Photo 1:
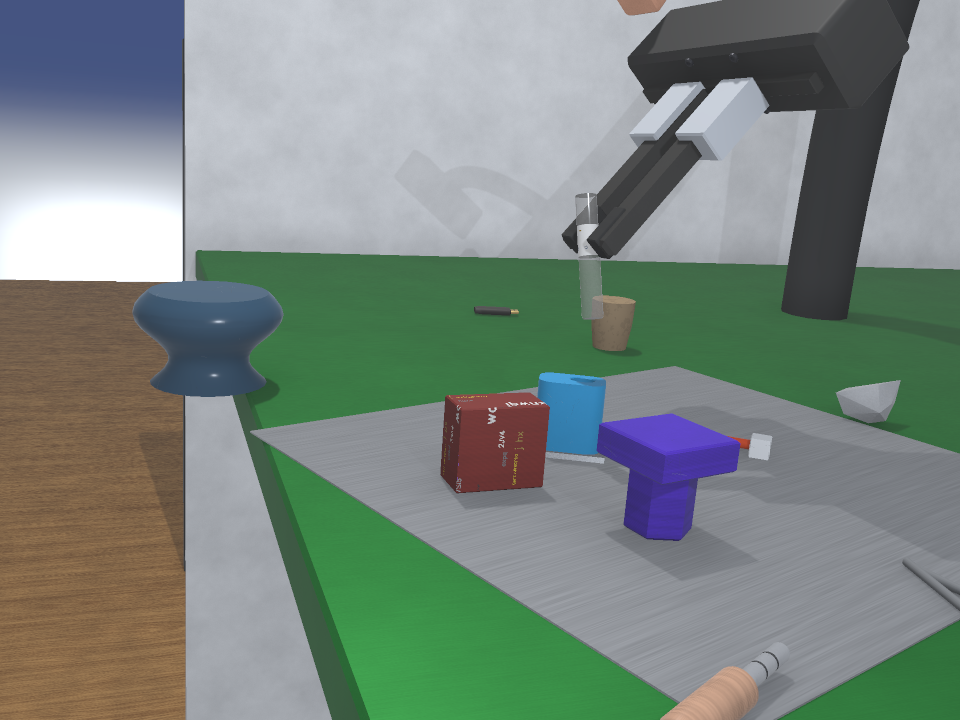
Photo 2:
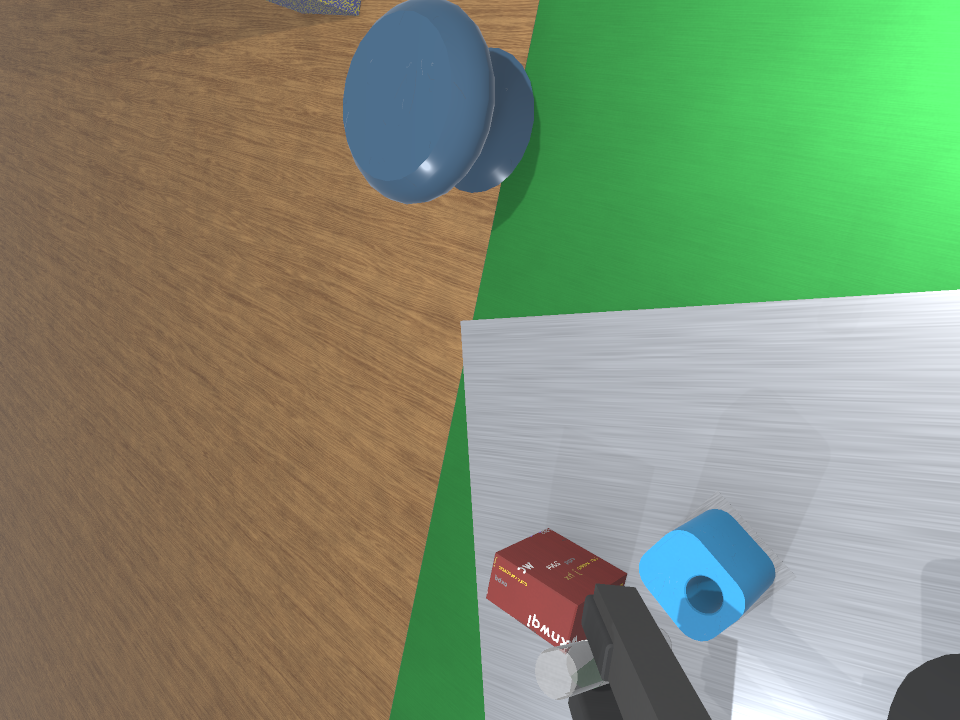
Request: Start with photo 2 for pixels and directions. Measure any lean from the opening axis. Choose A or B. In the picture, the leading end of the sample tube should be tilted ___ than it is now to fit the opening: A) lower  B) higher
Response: B

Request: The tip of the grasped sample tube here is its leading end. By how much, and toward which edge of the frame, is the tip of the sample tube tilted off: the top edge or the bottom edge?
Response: 15° toward the bottom edge

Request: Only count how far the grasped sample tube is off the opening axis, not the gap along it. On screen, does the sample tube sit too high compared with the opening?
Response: No

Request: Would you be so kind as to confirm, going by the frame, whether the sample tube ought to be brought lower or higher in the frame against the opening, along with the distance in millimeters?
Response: Higher, 5.4 mm

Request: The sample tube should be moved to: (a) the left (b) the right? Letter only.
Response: b

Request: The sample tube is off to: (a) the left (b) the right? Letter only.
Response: a

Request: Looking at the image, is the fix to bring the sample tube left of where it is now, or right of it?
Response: The fix is to bring it right.

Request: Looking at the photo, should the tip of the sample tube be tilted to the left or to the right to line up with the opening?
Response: To the right.

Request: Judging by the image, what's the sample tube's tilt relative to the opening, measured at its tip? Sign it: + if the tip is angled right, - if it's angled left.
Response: -2°

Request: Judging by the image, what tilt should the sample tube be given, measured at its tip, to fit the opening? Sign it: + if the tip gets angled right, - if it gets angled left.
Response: 2°
